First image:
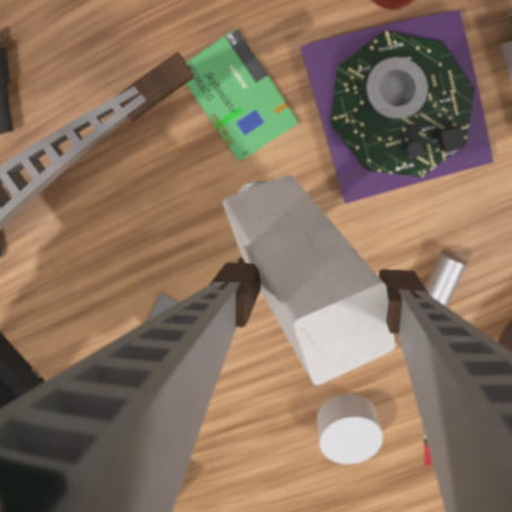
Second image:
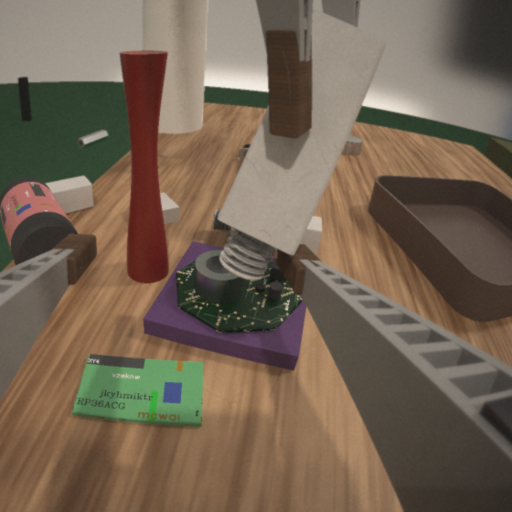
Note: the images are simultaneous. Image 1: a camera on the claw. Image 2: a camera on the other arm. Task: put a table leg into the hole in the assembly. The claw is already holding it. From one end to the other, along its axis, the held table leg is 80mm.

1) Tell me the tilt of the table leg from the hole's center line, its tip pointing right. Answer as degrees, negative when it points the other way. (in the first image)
-18
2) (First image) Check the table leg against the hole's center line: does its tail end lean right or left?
Right
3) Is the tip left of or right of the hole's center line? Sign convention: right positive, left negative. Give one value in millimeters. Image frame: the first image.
-62.8
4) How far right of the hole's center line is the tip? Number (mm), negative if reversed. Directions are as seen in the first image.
-62.8
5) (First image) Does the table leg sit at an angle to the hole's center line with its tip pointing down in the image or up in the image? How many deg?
11° up
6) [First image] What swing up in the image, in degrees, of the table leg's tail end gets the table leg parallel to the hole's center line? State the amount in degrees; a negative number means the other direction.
11
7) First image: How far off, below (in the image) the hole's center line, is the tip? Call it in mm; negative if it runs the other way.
40.2
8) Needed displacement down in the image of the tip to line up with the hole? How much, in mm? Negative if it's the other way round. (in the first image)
-40.2
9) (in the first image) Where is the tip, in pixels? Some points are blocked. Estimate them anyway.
(255, 200)
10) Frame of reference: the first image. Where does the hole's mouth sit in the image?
(397, 87)
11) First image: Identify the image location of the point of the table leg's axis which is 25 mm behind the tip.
(275, 230)
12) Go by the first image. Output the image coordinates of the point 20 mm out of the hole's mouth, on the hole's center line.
(408, 88)
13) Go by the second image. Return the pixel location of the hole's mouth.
(221, 264)
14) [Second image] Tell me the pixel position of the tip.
(240, 267)
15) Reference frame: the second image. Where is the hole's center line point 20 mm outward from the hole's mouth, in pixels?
(223, 233)
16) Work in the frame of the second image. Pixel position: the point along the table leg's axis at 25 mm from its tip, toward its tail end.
(273, 198)
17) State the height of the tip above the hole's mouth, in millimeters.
51.8
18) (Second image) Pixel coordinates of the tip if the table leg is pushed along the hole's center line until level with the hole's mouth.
(227, 369)
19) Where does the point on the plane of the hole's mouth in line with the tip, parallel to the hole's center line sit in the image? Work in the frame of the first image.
(261, 175)
